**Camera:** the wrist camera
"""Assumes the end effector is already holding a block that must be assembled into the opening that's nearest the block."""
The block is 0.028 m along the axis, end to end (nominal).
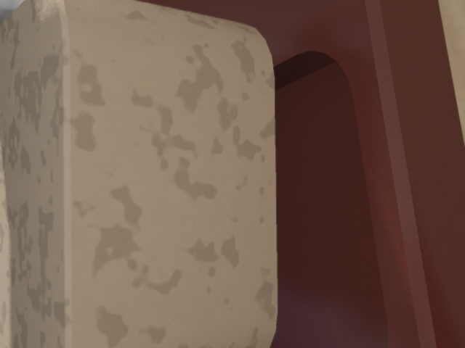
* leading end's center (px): (181, 192)
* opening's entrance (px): (253, 226)
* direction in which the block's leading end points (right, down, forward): [0.80, 0.00, 0.60]
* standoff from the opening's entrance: 10.2 mm
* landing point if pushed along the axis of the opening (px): (230, 191)
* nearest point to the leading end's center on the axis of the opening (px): (203, 230)
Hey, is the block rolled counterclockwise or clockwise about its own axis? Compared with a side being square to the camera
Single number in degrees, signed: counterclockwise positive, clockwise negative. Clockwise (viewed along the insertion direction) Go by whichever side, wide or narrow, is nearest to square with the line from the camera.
-1
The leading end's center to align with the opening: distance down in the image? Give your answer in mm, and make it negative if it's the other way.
6.4
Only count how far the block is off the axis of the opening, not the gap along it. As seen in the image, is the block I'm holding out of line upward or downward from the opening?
upward
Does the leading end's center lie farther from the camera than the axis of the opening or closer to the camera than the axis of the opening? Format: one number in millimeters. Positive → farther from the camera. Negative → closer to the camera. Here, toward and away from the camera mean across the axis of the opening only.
6.1
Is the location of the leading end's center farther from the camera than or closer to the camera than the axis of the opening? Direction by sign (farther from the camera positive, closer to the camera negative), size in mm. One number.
6.1
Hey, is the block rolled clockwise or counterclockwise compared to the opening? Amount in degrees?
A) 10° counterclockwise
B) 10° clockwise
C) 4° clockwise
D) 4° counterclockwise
B
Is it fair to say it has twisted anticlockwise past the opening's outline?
No
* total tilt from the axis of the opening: 0°
